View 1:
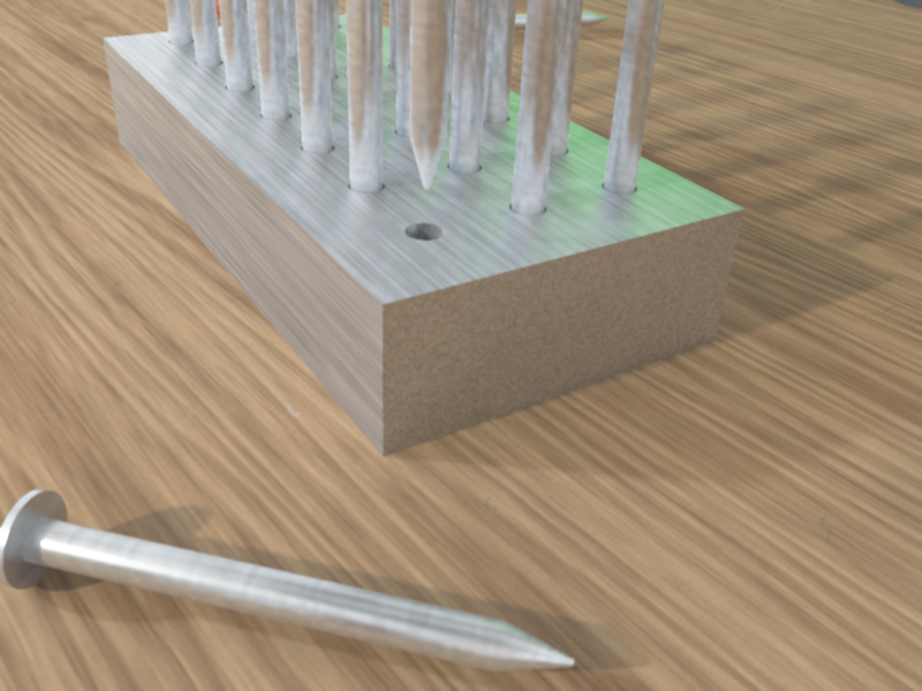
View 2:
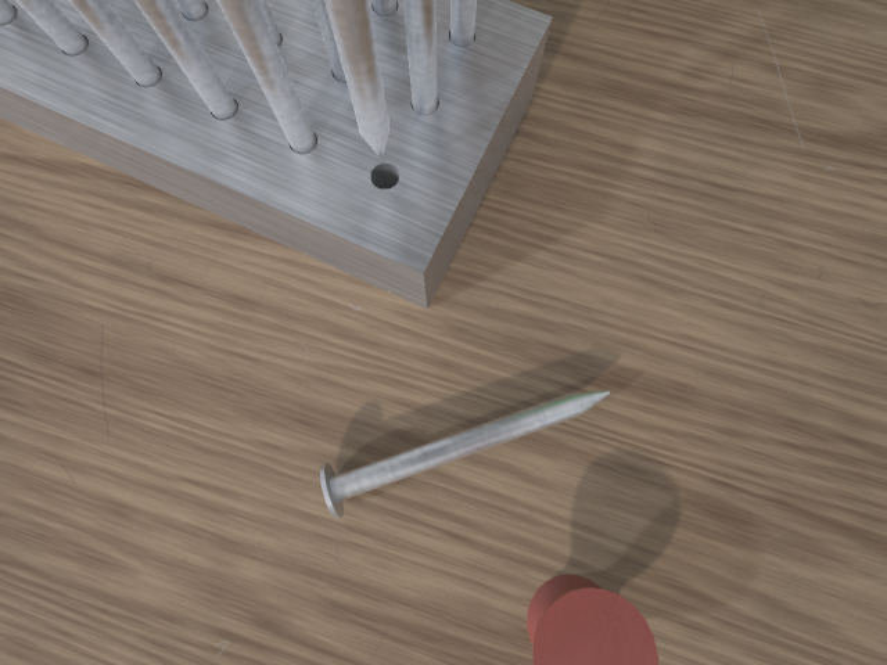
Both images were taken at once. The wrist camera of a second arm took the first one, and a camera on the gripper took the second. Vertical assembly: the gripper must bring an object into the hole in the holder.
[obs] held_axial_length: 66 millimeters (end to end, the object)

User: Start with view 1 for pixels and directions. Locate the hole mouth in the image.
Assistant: (424, 231)
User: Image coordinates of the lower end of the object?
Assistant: (426, 188)
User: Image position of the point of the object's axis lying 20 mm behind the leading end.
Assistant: (430, 52)
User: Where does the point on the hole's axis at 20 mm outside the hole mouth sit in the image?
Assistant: (427, 103)
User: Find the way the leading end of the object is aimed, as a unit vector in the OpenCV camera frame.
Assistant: [-0.05, 0.84, 0.55]
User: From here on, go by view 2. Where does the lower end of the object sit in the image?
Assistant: (380, 155)
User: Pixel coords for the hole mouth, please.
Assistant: (385, 176)
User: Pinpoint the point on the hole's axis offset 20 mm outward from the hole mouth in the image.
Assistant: (370, 111)
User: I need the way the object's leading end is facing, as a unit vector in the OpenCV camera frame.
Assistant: [0.00, 0.23, 0.97]
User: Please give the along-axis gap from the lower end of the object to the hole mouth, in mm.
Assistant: 7.0 mm
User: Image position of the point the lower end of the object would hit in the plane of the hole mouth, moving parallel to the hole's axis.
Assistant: (385, 175)
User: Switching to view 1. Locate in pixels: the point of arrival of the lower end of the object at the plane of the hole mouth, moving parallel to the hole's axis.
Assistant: (425, 231)
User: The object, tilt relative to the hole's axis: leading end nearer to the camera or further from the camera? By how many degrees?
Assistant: 0 degrees
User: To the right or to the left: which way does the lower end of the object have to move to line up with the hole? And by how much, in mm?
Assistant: left, 0.1 mm
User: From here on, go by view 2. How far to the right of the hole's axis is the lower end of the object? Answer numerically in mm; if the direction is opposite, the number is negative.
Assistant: +0.1
